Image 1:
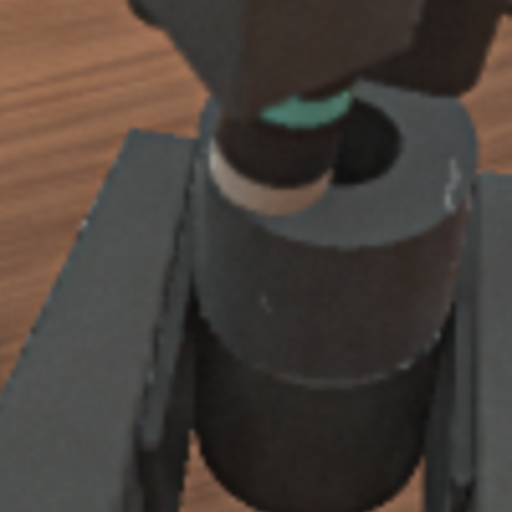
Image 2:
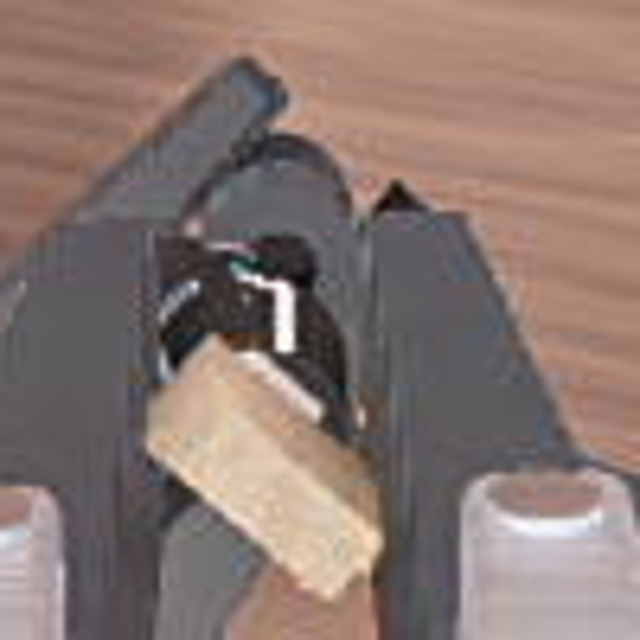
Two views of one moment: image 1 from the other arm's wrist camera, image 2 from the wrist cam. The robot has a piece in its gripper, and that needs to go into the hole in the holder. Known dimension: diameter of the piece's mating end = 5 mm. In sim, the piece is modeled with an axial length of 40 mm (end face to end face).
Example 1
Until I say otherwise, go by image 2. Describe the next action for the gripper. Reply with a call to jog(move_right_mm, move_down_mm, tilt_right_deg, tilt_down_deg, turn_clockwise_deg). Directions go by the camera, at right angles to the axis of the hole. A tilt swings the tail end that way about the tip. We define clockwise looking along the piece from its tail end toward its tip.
jog(3.9, -0.3, -5, -4, 0)
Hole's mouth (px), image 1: (338, 139)
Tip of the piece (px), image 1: (269, 170)
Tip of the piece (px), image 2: (224, 277)
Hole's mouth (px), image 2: (279, 271)
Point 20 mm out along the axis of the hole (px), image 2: (283, 344)
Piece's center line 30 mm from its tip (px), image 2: (264, 437)
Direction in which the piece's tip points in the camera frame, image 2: [-0.11, -0.10, 0.99]
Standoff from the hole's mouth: 0.4 mm
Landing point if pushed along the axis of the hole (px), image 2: (224, 275)
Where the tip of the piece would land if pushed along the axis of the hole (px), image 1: (268, 177)
